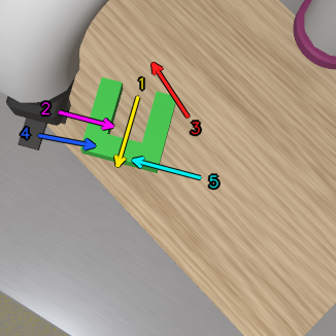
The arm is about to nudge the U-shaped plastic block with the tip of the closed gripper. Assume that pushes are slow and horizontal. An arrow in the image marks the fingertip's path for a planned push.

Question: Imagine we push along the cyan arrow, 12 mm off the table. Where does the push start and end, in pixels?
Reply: From [199, 177] to [133, 160]

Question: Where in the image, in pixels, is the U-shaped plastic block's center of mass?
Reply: [128, 130]

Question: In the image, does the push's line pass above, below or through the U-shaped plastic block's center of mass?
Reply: Below it

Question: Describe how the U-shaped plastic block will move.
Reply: It slides, and turns clockwise by about 15° (seen from above).
